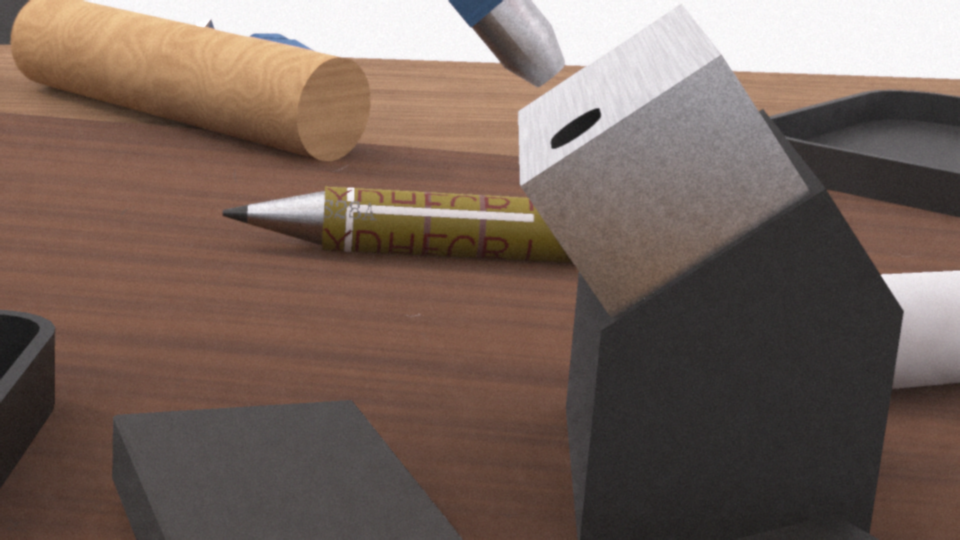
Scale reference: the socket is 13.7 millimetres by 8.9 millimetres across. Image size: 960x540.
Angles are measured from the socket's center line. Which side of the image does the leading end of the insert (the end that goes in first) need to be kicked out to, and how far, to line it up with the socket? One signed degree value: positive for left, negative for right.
6°
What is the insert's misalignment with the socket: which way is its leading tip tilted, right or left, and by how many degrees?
Right, 6 degrees
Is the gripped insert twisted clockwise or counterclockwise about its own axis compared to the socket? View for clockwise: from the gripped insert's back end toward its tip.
Clockwise
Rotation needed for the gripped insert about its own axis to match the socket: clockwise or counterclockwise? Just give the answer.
Counterclockwise
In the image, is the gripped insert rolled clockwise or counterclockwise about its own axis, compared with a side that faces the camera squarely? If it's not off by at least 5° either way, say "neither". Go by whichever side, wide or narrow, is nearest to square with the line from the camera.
Clockwise
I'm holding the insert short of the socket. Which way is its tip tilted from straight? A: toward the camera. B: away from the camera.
A
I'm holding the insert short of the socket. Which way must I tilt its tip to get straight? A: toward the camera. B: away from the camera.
B
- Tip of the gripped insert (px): [551, 74]
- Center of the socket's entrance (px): [575, 128]
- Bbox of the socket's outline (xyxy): [550, 107, 601, 149]
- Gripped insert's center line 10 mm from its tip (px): [508, 21]
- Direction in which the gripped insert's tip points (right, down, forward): [0.64, 0.75, 0.17]
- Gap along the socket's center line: 8.6 mm
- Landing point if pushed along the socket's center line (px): [583, 121]
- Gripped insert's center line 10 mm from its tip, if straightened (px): [513, 18]
